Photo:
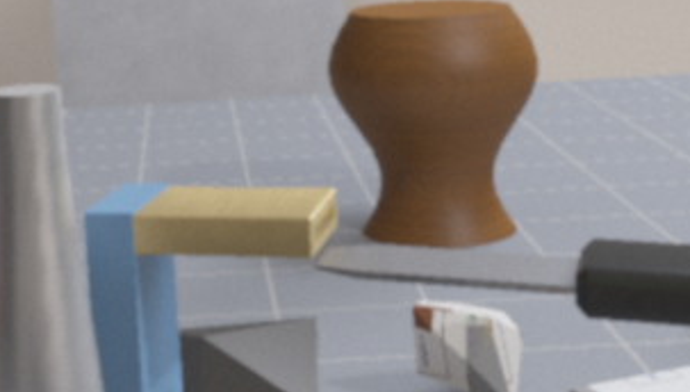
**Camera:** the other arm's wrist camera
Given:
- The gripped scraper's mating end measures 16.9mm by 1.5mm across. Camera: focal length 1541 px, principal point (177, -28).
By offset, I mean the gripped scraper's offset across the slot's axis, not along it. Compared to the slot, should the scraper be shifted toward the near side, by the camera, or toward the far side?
Toward the far side, 4.2 mm.
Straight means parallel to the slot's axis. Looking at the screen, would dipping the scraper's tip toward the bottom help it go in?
Yes
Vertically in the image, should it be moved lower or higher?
Higher
